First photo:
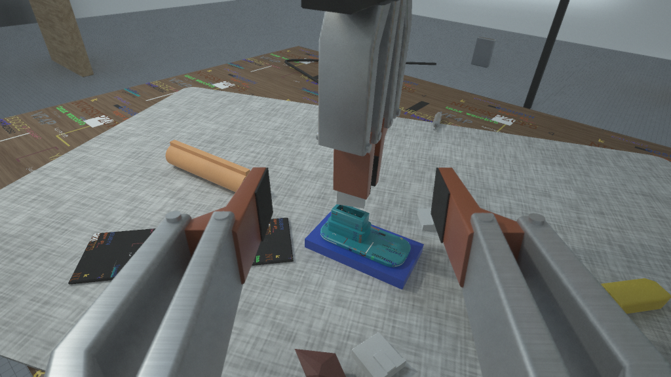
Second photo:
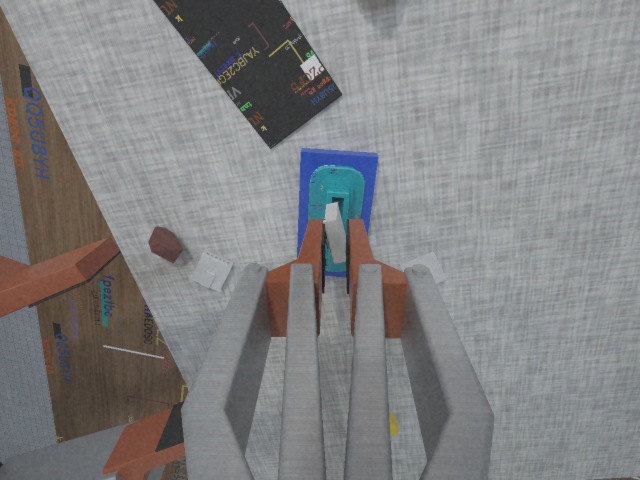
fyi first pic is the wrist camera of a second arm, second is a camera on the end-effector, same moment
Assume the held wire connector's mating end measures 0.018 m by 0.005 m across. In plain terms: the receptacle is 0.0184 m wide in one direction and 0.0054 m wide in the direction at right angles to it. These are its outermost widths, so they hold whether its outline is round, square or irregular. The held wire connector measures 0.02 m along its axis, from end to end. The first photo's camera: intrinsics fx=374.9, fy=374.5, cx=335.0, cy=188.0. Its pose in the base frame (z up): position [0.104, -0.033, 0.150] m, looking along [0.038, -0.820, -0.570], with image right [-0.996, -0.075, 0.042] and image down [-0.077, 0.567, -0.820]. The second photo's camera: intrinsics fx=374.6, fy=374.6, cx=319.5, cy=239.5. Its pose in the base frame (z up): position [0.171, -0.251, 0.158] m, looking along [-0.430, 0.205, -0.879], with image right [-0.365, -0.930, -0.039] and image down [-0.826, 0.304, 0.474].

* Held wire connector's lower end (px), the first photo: (350, 204)
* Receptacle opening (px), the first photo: (350, 210)
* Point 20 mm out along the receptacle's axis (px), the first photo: (352, 185)
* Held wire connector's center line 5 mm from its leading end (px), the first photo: (351, 198)
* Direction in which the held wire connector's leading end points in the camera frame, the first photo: [-0.03, 0.81, 0.59]
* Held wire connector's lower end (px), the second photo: (336, 221)
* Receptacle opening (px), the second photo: (336, 215)
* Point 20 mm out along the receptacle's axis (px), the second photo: (336, 236)
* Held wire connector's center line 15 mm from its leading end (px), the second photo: (335, 236)
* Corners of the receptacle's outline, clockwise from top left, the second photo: (332, 197), (344, 197), (340, 233), (329, 233)
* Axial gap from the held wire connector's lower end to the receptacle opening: 5 mm
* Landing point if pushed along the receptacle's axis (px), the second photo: (336, 215)
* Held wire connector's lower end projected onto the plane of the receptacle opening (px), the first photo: (350, 210)
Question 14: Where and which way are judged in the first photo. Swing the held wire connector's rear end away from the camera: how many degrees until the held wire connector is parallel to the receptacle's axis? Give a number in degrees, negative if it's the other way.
1
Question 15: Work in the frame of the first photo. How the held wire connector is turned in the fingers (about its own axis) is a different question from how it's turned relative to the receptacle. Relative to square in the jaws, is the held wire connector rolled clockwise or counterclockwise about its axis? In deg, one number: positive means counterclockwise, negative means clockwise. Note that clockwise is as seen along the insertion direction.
13
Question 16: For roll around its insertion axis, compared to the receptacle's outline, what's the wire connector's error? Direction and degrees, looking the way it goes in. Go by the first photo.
Counterclockwise 18°
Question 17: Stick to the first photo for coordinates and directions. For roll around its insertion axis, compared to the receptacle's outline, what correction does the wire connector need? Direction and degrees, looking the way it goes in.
Clockwise 18°
